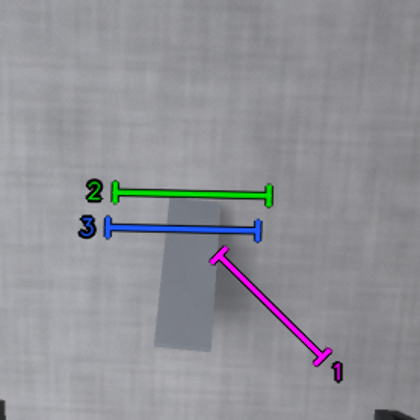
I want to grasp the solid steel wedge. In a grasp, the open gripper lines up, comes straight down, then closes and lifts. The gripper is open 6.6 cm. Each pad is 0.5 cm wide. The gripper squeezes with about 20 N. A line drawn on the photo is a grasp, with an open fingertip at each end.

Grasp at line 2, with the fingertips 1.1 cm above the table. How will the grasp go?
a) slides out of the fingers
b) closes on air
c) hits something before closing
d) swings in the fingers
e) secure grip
b
